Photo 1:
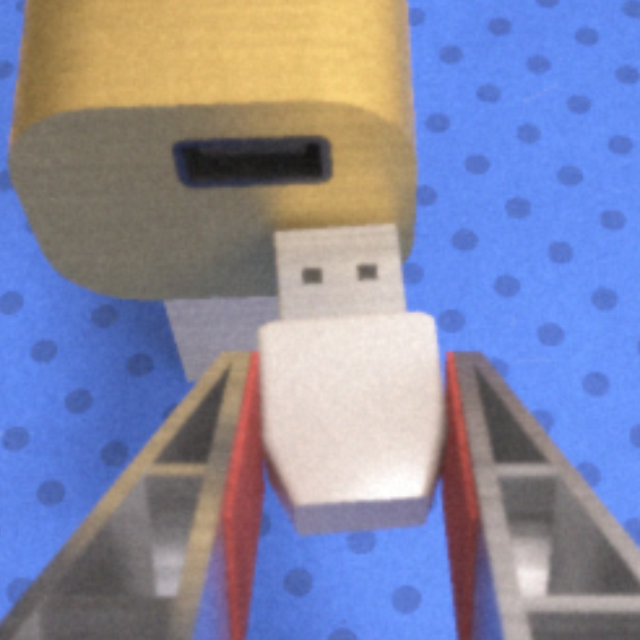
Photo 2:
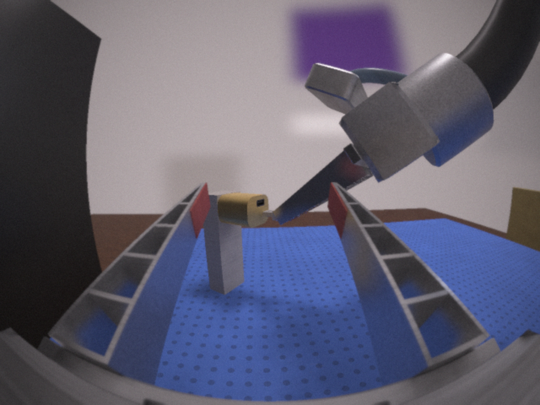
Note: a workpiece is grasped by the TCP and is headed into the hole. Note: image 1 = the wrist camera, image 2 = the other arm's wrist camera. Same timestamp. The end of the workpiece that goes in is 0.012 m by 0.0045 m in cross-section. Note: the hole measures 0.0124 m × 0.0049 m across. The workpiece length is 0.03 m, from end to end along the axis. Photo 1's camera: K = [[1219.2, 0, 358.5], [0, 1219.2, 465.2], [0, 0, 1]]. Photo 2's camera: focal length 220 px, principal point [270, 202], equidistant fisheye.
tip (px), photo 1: [335, 239]
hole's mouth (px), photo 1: [253, 162]
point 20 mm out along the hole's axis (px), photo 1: [251, 352]
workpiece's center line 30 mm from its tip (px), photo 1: [361, 515]
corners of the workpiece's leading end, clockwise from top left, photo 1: [273, 229], [396, 221], [395, 248], [276, 257]
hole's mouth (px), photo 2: [260, 202]
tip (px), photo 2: [265, 213]
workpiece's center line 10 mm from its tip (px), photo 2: [273, 213]
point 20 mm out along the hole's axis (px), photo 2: [278, 204]
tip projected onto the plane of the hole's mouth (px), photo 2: [264, 213]
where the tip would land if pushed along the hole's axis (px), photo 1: [335, 235]

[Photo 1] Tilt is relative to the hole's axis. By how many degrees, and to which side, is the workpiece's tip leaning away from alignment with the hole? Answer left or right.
3 degrees, left

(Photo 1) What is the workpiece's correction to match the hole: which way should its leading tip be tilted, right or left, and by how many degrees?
Right, 3 degrees

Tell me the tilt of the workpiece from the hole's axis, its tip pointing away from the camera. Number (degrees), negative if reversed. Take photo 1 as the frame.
1

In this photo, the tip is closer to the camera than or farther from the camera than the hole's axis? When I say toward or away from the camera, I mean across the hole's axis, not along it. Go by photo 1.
farther

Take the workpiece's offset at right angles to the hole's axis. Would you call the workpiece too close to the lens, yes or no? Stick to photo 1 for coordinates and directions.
No

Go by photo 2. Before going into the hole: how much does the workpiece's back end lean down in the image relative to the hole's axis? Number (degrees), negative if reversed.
-1

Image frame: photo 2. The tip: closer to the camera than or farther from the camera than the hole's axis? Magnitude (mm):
farther, 9 mm

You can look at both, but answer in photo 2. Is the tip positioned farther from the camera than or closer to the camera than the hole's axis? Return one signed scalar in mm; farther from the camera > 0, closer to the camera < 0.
9
